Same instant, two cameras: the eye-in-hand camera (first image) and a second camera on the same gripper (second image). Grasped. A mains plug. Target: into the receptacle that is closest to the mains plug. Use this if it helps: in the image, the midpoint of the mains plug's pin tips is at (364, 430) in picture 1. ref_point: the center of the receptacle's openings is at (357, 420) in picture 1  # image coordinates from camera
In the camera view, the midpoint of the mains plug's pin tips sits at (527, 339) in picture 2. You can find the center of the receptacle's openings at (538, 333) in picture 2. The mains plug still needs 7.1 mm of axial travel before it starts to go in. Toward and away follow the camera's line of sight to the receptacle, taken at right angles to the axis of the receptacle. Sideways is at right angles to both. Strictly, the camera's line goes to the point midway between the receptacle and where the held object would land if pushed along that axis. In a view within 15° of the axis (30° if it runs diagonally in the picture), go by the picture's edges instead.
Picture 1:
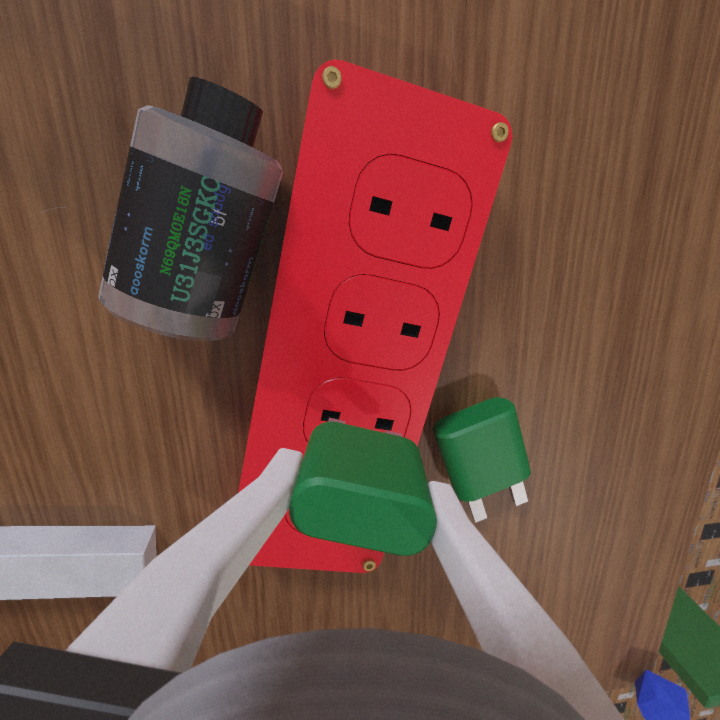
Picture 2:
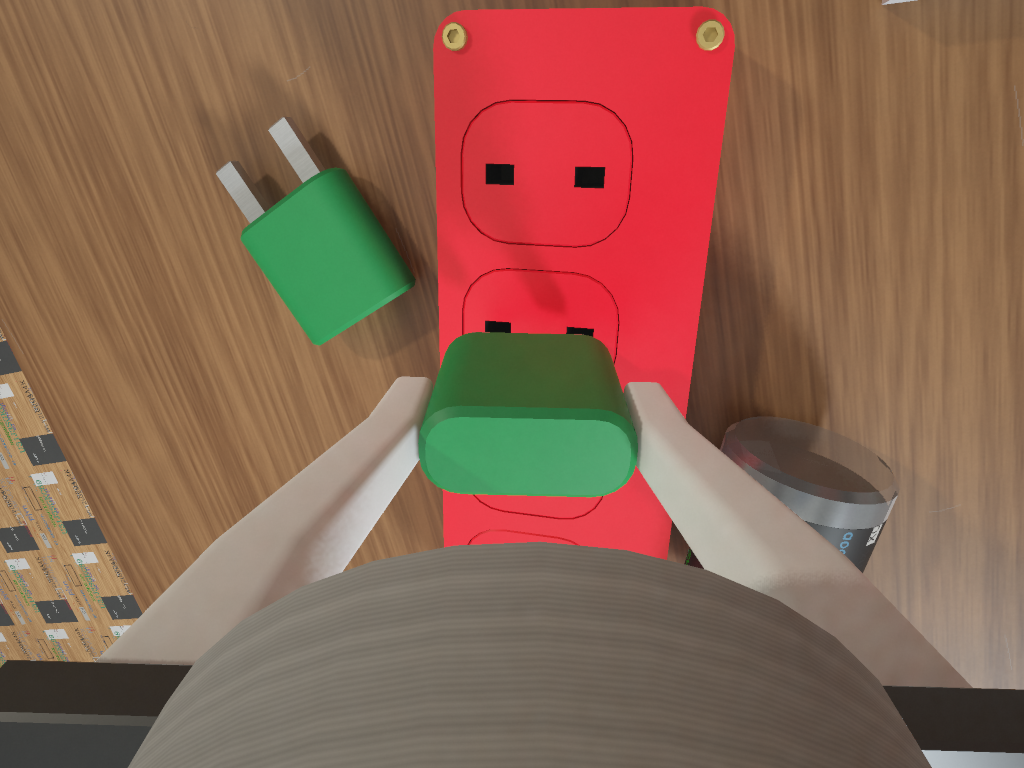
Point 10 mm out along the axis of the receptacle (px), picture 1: (361, 432)
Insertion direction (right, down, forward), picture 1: [-0.16, -0.33, 0.93]
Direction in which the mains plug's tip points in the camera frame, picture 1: [0.01, -0.25, 0.97]
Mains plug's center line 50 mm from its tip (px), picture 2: (527, 435)
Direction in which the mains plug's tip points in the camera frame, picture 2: [0.02, -0.41, 0.91]
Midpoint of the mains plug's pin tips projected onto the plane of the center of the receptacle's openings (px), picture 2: (532, 332)
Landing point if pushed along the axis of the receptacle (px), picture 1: (361, 421)
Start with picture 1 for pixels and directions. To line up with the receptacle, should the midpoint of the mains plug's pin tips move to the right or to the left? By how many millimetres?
Left, 1.2 mm
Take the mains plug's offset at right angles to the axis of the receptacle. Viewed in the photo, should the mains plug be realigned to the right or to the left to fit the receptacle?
Left
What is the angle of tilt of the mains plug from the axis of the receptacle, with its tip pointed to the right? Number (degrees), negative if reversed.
7
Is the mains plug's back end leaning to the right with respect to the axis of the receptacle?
No
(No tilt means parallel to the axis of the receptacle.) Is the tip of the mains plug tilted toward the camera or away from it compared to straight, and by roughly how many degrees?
Away from the camera, 8°
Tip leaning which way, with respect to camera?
Away from the camera.
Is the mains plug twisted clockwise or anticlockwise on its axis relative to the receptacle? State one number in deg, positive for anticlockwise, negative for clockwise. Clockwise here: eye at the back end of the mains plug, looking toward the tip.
0
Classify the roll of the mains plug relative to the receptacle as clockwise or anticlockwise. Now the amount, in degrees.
0 degrees
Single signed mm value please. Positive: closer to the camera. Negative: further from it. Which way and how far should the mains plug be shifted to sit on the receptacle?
1.0
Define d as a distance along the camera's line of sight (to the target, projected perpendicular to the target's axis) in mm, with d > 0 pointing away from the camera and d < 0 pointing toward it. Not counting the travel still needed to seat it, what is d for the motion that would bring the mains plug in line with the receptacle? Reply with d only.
-1.0
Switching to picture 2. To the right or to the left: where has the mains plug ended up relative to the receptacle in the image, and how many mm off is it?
To the left, 1.5 mm
